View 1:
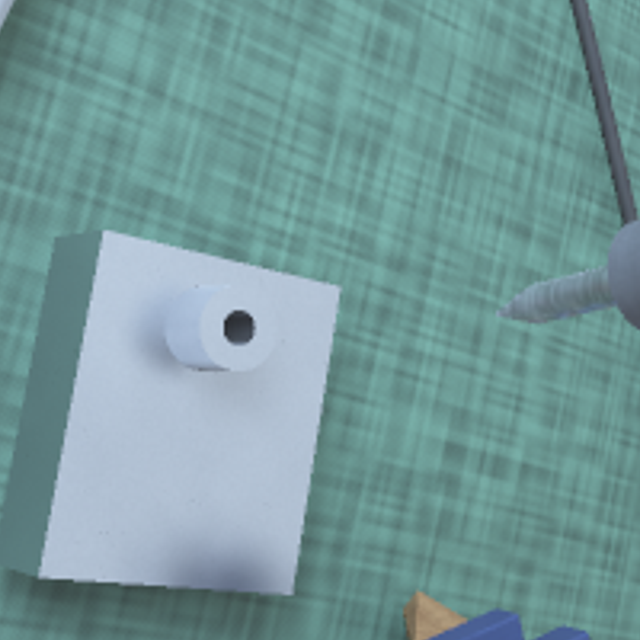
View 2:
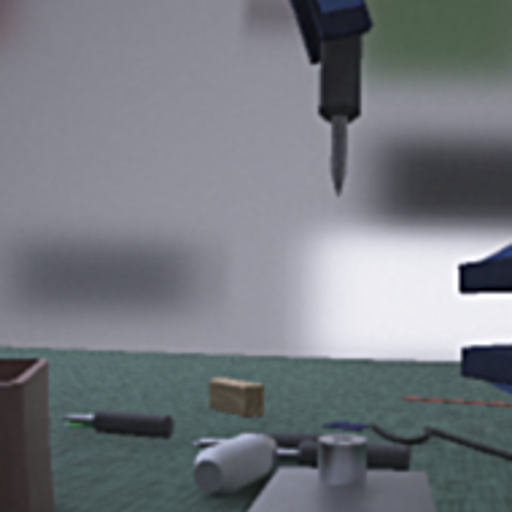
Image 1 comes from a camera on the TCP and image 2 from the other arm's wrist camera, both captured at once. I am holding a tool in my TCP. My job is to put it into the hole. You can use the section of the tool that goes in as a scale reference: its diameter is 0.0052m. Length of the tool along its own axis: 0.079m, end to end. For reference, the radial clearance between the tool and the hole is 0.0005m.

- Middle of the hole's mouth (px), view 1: (239, 328)
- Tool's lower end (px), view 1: (498, 313)
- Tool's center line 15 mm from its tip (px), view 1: (572, 295)
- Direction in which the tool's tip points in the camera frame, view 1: [-0.66, 0.16, 0.73]
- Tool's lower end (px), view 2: (338, 195)
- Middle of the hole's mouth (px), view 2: (342, 439)
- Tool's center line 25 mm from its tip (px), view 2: (339, 123)
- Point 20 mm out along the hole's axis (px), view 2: (343, 375)
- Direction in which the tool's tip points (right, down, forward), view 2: [0.00, 1.00, -0.08]
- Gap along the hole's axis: 75.9 mm
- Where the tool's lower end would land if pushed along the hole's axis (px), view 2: (332, 438)
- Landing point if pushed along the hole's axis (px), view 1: (223, 320)
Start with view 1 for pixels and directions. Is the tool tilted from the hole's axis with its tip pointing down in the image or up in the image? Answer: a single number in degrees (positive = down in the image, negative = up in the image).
7.7
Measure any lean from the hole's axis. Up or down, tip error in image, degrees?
Down 7.7°
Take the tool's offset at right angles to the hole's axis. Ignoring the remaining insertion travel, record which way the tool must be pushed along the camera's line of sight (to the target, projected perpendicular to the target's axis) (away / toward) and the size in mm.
Away, 3.0 mm
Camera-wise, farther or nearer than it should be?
Nearer
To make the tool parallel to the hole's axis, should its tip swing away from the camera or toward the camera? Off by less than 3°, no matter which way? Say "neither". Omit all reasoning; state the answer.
neither
